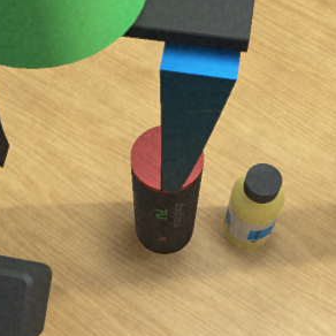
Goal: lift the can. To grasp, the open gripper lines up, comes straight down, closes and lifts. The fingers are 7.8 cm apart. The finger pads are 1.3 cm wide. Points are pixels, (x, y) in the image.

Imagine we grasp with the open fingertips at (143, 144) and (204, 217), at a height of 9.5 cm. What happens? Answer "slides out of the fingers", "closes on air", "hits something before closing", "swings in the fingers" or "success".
success
